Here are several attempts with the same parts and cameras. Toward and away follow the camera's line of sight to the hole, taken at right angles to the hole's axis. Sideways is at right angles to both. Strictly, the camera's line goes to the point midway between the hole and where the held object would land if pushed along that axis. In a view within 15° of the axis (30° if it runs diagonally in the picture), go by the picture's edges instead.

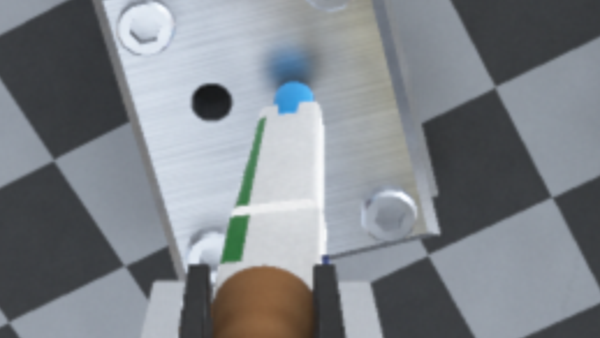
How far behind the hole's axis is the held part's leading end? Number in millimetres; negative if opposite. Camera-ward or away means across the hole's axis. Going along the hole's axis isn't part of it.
-1.1
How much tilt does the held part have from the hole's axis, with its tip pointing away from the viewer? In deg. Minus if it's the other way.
0
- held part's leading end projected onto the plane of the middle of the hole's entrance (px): (293, 93)
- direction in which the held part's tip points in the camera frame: [0.07, -0.29, 0.96]
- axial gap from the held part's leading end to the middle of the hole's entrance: 2.1 mm

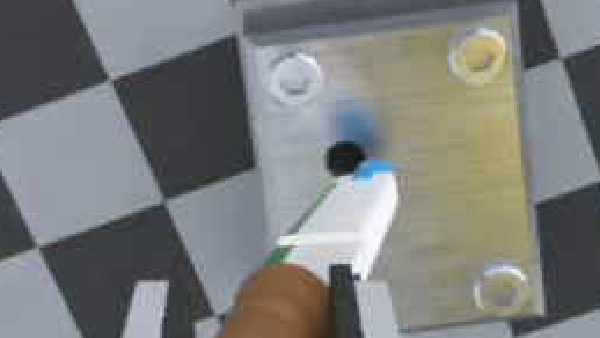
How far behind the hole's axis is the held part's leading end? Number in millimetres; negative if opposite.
+0.8
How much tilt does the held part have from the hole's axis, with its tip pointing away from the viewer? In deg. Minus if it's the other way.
+10
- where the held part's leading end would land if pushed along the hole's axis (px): (371, 161)
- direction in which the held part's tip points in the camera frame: [0.24, -0.09, 0.97]
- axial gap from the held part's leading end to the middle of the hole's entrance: 5.7 mm

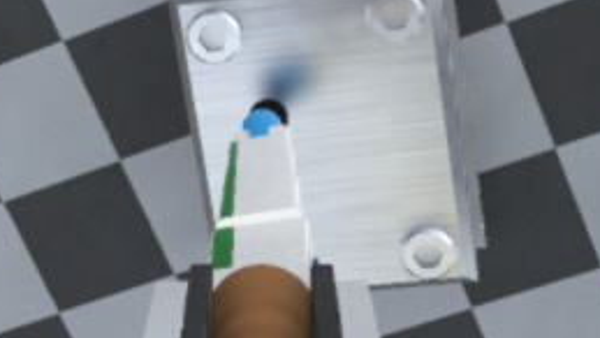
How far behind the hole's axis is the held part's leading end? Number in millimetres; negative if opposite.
-1.0
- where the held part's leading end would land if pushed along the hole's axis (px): (269, 109)
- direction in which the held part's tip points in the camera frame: [0.00, -0.22, 0.98]
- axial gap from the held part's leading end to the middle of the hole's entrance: 6.9 mm

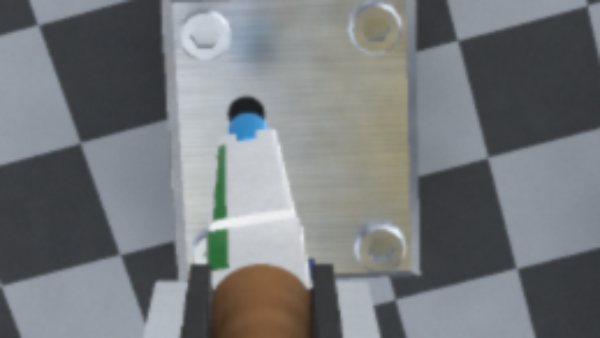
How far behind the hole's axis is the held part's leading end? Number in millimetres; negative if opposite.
-3.6
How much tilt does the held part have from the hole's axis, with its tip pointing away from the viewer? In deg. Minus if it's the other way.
+1
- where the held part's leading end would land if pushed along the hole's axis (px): (249, 88)
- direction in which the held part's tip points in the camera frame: [-0.03, -0.21, 0.98]
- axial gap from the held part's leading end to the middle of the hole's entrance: 17.5 mm

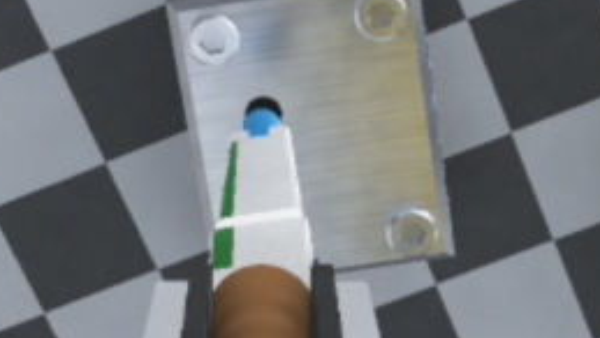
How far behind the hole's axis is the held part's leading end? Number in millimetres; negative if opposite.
-4.1
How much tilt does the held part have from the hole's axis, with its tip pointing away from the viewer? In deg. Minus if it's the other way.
-1
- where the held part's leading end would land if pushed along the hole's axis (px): (261, 84)
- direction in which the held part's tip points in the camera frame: [0.00, -0.22, 0.98]
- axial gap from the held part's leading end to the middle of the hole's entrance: 18.4 mm

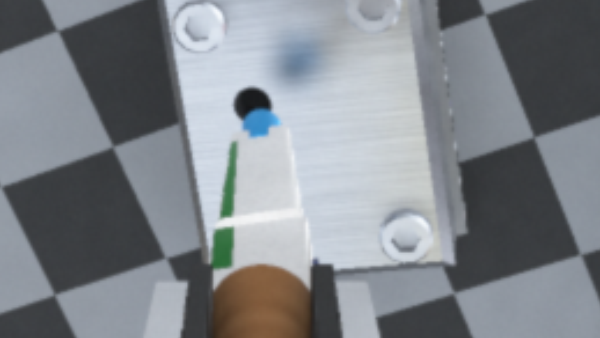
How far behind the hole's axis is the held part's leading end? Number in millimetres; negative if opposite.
-2.4
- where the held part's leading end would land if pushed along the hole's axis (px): (276, 97)
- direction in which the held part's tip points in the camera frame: [0.00, -0.22, 0.98]
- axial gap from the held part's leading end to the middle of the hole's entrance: 12.1 mm

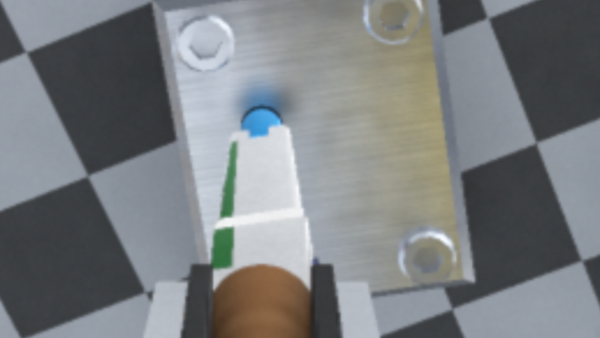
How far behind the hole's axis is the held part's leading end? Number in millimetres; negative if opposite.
0.0
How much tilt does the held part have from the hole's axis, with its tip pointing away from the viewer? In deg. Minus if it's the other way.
0
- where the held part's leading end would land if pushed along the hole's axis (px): (261, 125)
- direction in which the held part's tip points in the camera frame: [0.00, -0.22, 0.98]
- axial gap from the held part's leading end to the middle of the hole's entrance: 0.7 mm

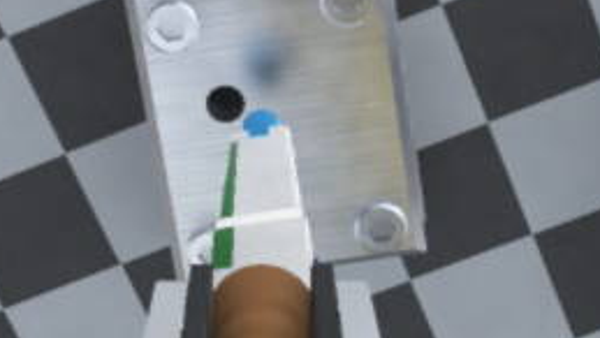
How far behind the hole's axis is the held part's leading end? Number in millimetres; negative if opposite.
-0.9
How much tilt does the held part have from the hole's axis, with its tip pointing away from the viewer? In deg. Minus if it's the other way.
0
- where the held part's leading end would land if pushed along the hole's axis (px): (261, 99)
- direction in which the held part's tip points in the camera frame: [0.00, -0.22, 0.98]
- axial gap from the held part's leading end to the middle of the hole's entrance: 11.3 mm
